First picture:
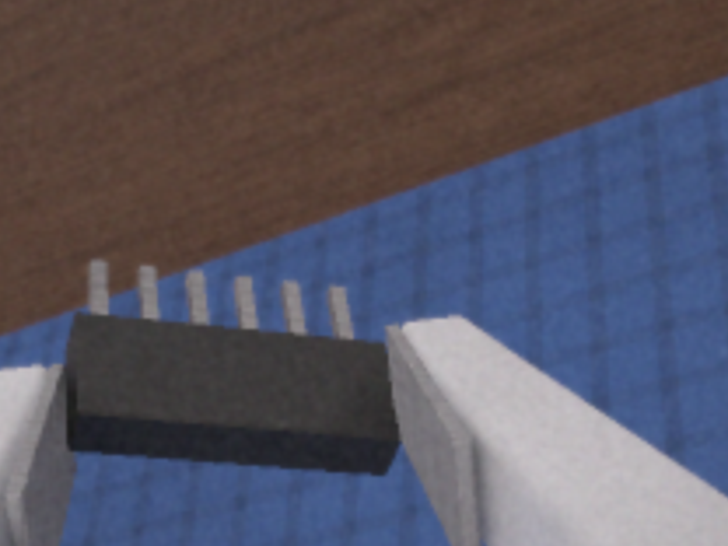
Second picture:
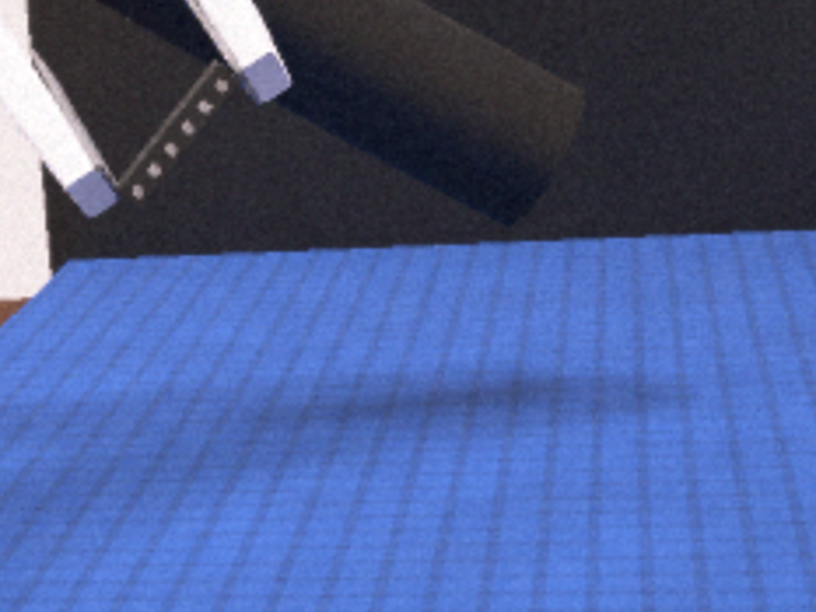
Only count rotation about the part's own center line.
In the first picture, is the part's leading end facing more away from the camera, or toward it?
away
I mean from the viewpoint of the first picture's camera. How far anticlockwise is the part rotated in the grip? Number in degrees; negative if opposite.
-18
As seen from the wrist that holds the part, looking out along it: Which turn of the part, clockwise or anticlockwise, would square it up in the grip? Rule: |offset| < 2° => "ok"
anticlockwise
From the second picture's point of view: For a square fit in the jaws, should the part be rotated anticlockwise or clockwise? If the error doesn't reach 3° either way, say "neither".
clockwise
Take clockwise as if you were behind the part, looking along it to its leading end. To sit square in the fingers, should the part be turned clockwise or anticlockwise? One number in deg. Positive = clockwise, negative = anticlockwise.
-18
